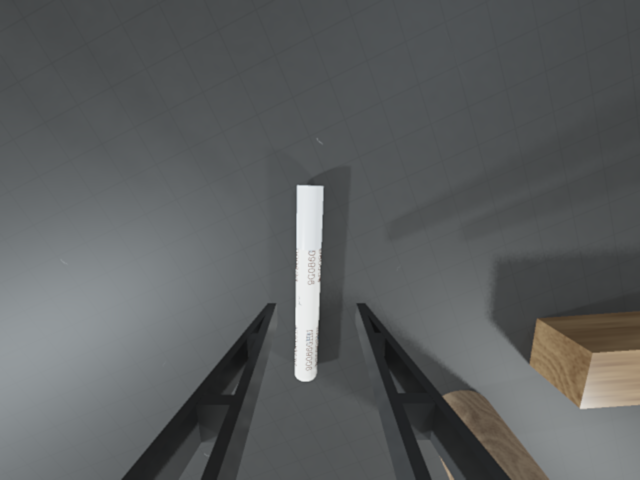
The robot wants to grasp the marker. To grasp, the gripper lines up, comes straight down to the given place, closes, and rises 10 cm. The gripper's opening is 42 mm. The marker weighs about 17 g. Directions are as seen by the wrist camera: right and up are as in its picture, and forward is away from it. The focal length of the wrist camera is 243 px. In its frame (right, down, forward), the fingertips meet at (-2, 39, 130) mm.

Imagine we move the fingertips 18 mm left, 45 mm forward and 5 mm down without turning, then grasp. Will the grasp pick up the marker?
Yes

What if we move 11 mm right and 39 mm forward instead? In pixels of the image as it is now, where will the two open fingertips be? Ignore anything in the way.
(303, 296) and (363, 296)

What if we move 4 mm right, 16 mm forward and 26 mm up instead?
(287, 261) and (358, 261)

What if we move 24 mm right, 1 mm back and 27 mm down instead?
(321, 364) and (400, 364)

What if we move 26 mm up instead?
(277, 263) and (355, 263)

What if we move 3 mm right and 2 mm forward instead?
(284, 312) and (361, 311)

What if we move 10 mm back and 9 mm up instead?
(273, 301) and (358, 301)

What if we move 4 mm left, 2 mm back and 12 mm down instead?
(268, 338) and (348, 337)

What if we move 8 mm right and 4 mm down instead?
(292, 320) and (370, 320)
